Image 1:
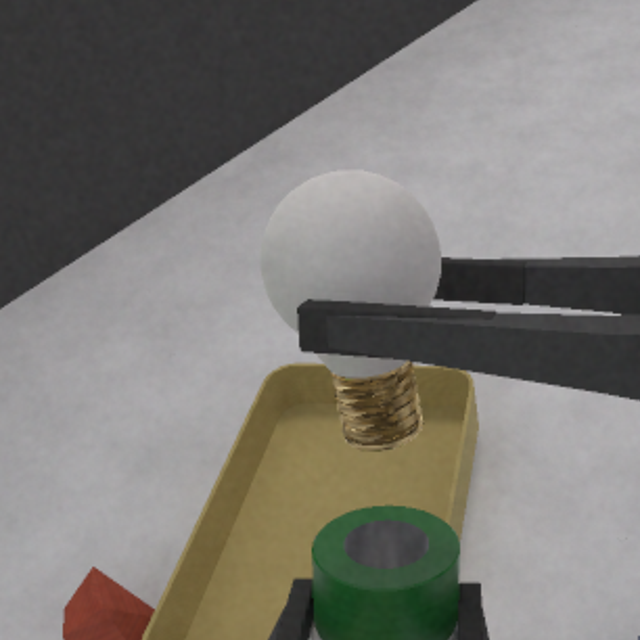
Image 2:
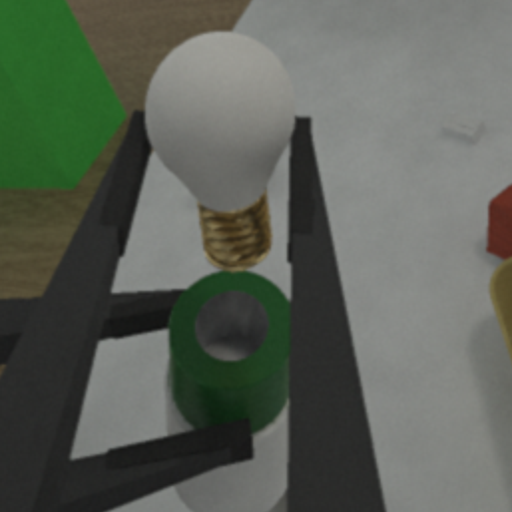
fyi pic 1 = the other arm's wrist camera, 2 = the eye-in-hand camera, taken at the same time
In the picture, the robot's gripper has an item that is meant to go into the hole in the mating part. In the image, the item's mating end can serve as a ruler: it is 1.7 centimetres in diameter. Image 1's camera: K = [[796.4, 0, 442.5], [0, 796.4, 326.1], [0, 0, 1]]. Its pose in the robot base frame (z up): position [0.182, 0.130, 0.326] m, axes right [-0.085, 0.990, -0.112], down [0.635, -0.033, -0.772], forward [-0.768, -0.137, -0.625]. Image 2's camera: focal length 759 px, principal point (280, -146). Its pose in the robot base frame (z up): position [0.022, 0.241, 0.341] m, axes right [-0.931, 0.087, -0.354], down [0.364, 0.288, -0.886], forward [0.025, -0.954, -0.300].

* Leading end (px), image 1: (384, 431)
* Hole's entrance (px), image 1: (386, 543)
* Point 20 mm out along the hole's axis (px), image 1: (386, 459)
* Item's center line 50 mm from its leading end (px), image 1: (339, 196)
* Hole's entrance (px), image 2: (232, 324)
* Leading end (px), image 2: (238, 246)
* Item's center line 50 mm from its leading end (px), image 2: (214, 58)
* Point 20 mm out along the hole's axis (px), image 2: (231, 266)
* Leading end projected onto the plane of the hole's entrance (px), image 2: (238, 320)
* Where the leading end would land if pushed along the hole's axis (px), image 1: (384, 538)
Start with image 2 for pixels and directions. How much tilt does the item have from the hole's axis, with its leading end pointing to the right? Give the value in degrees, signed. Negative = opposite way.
6
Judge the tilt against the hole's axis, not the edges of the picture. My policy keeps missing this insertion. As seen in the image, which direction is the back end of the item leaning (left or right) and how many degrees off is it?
Left, 6 degrees
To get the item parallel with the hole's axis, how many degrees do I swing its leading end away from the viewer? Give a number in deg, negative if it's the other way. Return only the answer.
8
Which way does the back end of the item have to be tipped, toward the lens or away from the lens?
Toward the lens
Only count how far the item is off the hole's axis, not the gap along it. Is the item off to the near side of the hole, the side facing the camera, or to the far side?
far
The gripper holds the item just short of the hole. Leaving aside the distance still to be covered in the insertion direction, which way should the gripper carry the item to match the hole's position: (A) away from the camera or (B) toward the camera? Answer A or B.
B
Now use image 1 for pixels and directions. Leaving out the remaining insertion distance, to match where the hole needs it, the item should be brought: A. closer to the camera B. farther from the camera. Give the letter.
A
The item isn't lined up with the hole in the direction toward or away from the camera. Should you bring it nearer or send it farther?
Nearer
